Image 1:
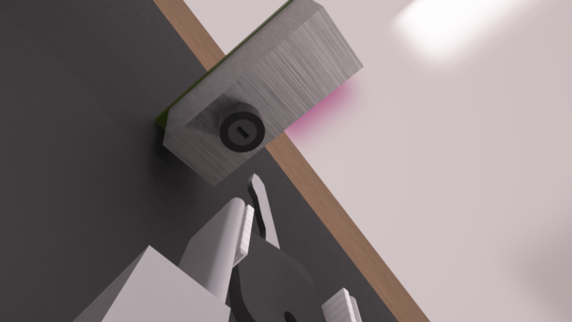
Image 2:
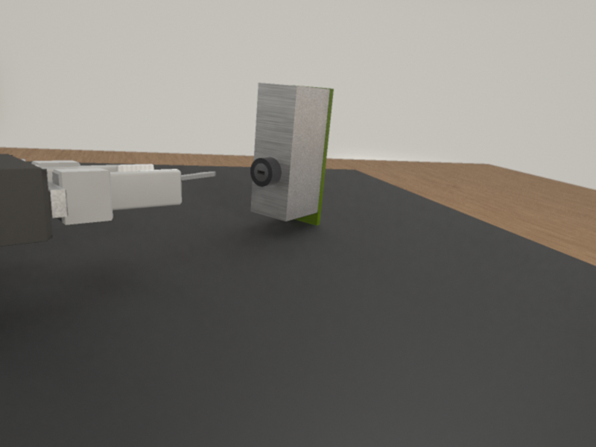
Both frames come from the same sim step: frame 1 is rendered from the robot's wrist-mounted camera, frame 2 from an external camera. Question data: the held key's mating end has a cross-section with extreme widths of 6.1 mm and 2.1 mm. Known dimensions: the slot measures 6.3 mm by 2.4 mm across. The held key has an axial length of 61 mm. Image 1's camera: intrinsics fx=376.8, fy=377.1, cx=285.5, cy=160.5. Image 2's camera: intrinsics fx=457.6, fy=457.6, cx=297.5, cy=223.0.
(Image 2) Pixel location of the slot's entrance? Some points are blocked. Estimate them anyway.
(261, 172)
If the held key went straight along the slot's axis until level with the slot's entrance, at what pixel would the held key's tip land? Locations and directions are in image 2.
(258, 168)
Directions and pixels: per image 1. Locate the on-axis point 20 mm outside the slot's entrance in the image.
(247, 156)
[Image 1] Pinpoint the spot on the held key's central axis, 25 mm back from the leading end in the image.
(264, 226)
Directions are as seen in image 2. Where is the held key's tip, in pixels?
(214, 173)
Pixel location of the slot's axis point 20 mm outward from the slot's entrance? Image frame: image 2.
(240, 175)
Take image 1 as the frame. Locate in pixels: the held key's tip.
(253, 176)
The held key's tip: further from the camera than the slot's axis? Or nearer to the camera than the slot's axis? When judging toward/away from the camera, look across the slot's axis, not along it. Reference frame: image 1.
Nearer
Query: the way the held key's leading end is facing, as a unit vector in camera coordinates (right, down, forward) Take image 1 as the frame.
[-0.19, -0.51, 0.84]
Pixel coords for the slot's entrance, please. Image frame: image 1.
(242, 132)
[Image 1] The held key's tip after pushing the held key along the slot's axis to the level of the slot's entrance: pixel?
(242, 124)
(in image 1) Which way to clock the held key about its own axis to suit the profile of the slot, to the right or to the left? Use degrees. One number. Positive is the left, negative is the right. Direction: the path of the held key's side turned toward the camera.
-6
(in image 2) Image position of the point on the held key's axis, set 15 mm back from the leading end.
(195, 175)
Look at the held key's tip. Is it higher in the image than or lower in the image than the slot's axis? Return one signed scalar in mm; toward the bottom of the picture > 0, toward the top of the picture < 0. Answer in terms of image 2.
-3.1
